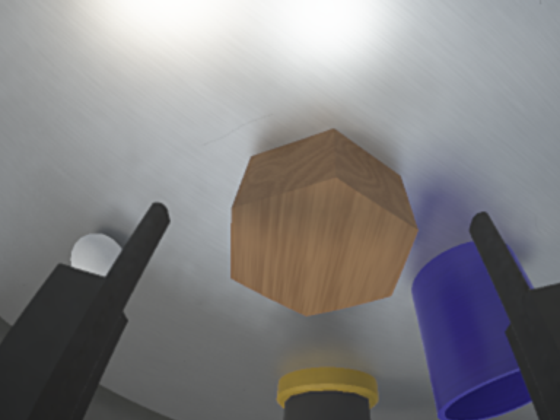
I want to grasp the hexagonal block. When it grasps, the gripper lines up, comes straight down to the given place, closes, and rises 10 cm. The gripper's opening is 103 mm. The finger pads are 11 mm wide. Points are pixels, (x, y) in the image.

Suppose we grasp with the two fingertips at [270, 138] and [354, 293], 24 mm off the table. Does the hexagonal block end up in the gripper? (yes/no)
yes
